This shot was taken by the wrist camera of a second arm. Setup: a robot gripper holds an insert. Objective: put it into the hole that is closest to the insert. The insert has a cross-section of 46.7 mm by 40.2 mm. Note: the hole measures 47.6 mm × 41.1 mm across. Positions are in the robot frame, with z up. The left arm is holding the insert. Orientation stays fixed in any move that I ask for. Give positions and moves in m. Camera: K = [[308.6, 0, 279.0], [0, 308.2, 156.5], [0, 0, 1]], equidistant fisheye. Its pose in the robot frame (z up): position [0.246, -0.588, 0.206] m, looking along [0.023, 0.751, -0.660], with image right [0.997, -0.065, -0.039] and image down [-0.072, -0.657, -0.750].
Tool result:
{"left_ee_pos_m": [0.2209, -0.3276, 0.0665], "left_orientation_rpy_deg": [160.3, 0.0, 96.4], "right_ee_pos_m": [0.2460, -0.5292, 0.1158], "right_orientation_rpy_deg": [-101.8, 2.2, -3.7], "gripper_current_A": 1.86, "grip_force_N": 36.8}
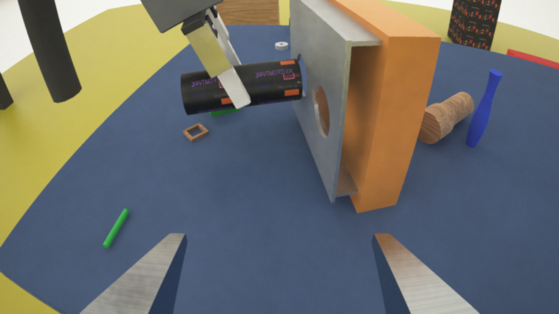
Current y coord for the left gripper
-0.3276 m
